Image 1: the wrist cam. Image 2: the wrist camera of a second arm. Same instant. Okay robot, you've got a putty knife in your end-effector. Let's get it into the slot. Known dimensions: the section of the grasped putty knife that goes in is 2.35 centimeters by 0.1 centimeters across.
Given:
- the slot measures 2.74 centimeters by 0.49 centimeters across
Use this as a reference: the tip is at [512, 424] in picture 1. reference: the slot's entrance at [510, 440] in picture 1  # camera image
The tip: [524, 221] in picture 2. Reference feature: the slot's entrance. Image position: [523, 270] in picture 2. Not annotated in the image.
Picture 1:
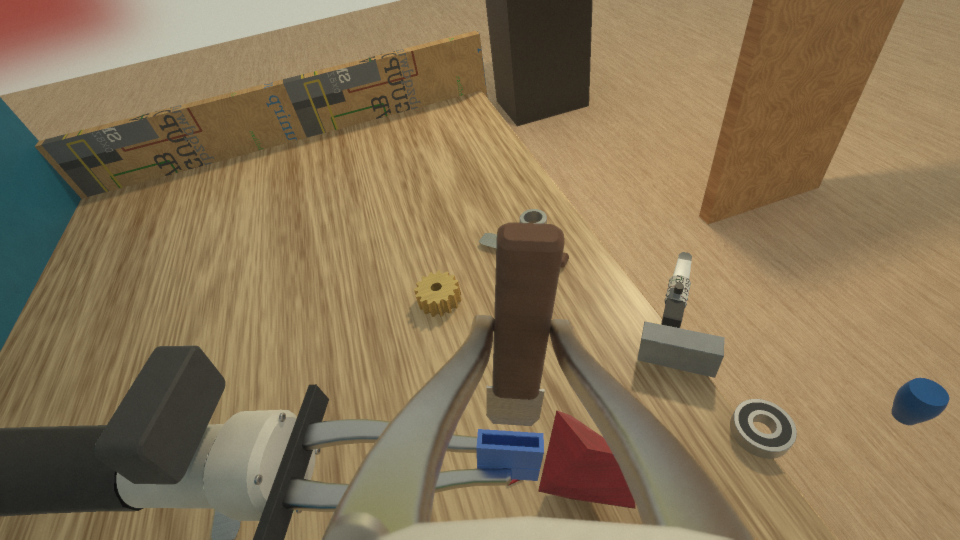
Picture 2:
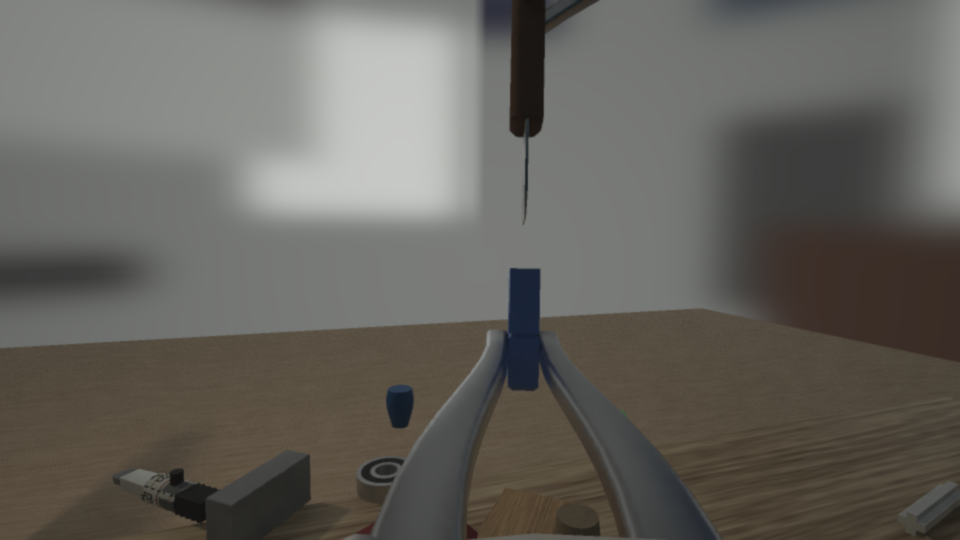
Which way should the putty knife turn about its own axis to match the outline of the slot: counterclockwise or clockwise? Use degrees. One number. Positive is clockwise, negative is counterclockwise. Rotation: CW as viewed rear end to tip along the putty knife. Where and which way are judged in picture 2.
0
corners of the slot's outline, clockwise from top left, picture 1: [482, 433], [538, 437], [539, 447], [481, 443]
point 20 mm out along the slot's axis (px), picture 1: [512, 421]
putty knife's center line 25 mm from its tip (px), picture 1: [514, 397]
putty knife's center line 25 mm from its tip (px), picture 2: [525, 150]
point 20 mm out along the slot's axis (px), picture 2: [524, 212]
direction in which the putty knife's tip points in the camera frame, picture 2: [-0.02, 1.00, -0.05]
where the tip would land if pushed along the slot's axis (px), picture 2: [523, 270]
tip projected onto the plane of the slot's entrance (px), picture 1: [510, 440]
